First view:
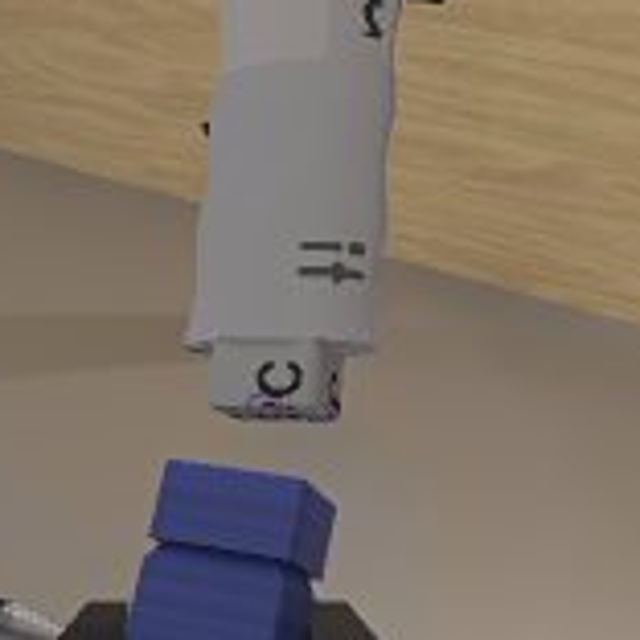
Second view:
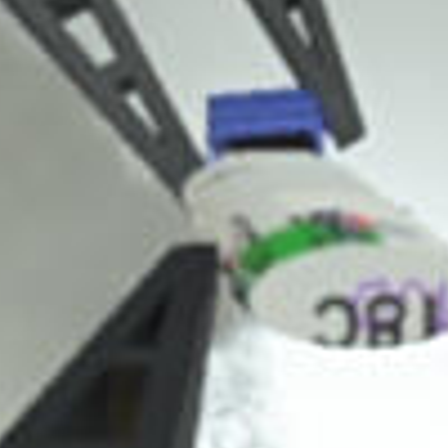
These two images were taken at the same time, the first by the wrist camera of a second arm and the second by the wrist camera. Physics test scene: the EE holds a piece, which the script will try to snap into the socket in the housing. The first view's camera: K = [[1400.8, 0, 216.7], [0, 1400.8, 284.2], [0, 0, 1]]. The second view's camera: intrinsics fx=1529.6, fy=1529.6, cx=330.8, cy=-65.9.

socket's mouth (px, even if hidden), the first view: (252, 481)
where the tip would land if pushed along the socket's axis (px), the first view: (258, 483)
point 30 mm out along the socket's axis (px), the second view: (280, 235)
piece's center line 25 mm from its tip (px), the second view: (297, 217)
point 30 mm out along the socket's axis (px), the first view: (313, 205)
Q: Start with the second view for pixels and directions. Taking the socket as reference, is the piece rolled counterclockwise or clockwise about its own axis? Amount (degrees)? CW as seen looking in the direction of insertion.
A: clockwise, 5°
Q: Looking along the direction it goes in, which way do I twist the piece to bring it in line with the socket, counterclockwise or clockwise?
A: Twist it 5° counterclockwise.
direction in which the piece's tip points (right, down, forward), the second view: [-0.17, 0.02, 0.99]
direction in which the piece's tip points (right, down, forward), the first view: [-0.10, 0.96, -0.25]
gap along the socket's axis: 0.7 cm
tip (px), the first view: (273, 414)
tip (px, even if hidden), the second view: (266, 184)
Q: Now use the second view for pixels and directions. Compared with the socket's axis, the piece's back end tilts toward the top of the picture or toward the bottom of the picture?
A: up
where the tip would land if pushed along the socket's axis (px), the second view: (264, 169)
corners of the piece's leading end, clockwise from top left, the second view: (221, 153), (312, 152), (312, 214), (220, 216)
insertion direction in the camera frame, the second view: [-0.09, -0.09, 0.99]
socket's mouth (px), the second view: (267, 166)
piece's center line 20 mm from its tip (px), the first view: (290, 224)
